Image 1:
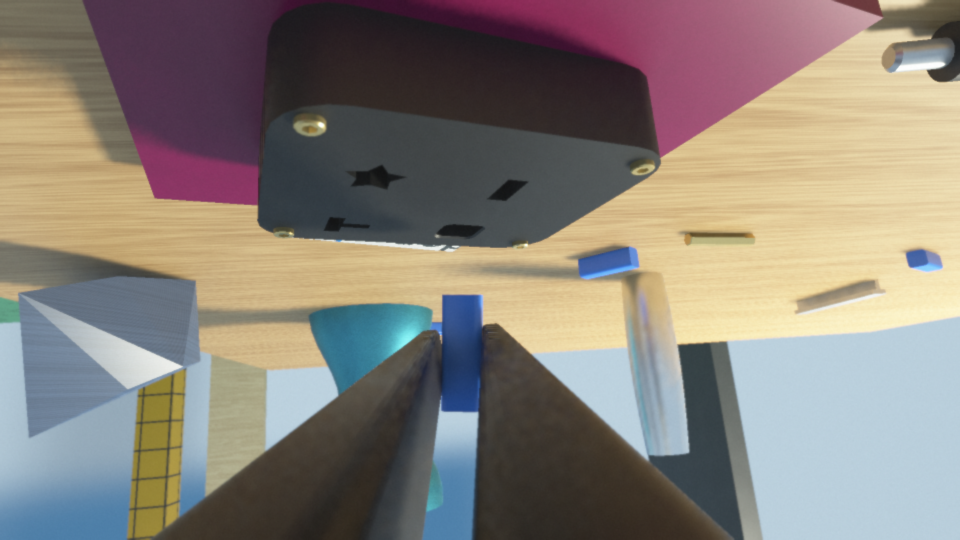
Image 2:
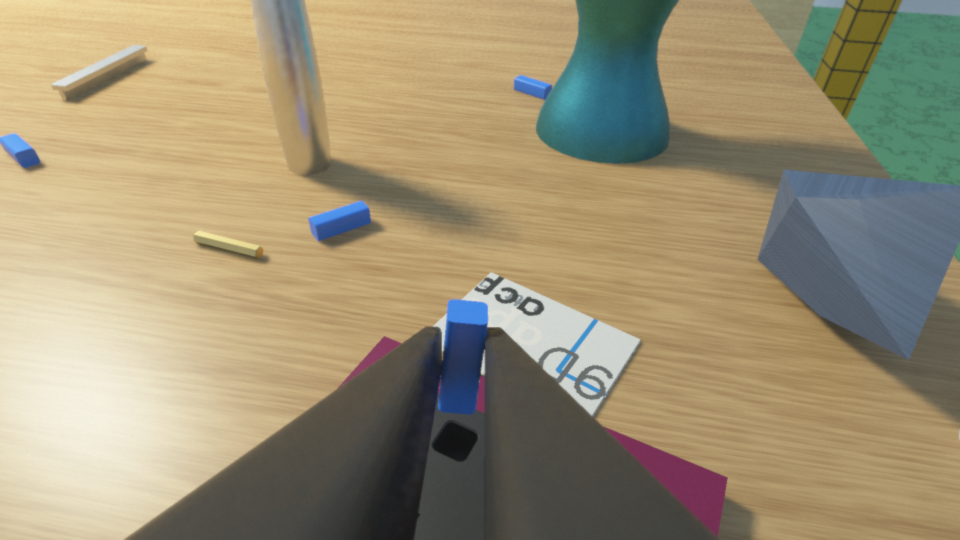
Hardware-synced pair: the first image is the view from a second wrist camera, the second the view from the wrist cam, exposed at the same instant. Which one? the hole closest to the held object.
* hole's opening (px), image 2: (455, 440)
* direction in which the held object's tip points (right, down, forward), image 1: [0.00, -1.00, 0.06]
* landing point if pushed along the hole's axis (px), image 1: (458, 233)
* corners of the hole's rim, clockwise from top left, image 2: (448, 419), (480, 433), (463, 462), (430, 447)
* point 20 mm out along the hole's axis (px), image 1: (465, 315)
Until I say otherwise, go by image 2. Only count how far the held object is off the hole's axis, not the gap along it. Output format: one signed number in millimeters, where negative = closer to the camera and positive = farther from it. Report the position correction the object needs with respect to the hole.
-1.3
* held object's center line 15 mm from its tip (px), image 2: (463, 351)
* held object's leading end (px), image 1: (462, 295)
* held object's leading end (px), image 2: (457, 400)
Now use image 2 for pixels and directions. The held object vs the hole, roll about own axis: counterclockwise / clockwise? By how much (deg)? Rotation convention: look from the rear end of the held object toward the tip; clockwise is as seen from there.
counterclockwise, 26.4 degrees
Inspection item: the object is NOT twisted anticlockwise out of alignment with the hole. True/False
False
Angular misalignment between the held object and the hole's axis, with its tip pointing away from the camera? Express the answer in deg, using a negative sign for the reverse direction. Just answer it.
-9.7
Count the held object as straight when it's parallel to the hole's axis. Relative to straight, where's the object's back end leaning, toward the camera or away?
It's leaning away from the camera.
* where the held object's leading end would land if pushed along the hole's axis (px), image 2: (457, 435)
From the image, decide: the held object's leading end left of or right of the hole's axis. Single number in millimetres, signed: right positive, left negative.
0.4
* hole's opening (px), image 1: (459, 232)
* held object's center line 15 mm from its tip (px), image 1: (462, 360)
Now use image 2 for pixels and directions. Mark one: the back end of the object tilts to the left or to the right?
right
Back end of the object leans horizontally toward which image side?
Right
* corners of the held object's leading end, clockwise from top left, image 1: (441, 294), (481, 294), (483, 295), (445, 295)
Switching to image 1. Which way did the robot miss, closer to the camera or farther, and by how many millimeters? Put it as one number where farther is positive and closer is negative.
+1.4 mm
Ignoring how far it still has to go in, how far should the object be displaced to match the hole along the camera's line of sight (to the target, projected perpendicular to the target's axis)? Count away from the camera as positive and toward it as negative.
-1.4 mm
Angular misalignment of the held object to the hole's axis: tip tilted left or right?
right
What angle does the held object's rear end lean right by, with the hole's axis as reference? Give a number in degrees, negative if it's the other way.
-4.1
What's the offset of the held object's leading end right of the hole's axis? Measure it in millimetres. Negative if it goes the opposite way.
-0.2
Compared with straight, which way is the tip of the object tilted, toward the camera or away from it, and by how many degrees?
Toward the camera, 10.3°
